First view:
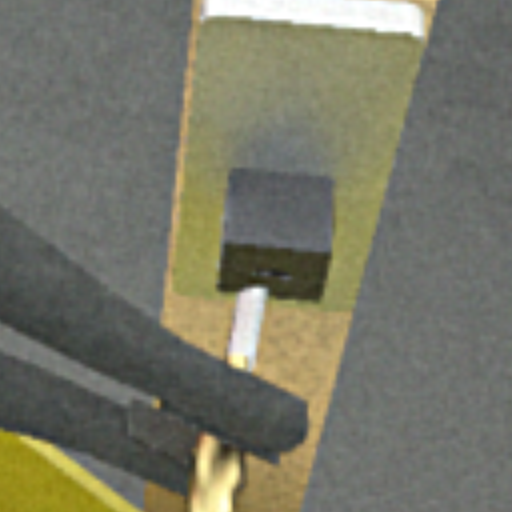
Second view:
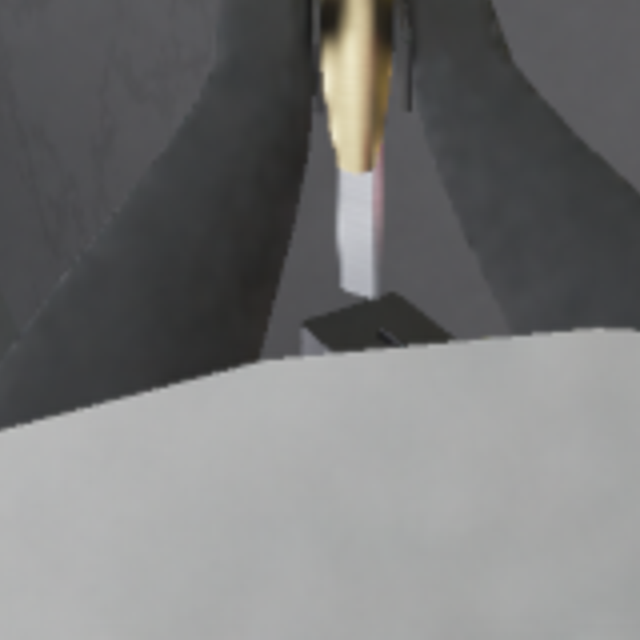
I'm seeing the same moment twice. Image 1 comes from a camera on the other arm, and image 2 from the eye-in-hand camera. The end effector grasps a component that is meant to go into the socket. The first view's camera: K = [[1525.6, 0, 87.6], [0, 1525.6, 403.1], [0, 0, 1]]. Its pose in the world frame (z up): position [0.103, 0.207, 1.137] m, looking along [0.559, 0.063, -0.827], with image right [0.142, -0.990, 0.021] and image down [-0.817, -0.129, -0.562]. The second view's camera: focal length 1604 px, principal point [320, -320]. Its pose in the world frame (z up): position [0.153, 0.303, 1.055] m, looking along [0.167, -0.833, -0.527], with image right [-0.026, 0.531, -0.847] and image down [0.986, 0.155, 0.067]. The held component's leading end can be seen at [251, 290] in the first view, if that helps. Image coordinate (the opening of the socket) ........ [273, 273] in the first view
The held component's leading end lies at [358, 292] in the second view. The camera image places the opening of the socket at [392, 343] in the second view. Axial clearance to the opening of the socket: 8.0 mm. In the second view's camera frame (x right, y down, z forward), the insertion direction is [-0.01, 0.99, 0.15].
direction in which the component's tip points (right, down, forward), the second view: [0.01, 0.96, 0.27]

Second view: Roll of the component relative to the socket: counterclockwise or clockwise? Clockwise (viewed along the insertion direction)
counterclockwise

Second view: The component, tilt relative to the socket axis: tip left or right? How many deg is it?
right, 1 deg
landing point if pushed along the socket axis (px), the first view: [255, 243]
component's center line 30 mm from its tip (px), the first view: [216, 474]
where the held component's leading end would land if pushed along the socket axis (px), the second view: [357, 380]

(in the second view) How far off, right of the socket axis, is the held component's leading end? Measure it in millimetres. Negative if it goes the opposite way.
-3.0

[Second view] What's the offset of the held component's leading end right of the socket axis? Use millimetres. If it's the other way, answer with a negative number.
-3.0
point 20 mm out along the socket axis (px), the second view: [396, 129]

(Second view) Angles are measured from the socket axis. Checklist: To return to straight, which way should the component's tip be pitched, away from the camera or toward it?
The tip should be pitched 7° toward the camera.

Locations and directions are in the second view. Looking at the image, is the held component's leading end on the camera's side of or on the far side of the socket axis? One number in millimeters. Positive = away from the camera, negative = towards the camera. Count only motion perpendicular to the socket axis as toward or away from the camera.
-5.8

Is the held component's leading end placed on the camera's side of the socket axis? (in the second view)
yes
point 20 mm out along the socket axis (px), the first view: [265, 395]
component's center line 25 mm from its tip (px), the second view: [356, 23]
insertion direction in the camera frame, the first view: [0.12, -0.82, 0.56]

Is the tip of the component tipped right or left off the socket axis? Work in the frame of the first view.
right

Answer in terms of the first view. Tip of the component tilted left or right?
Right
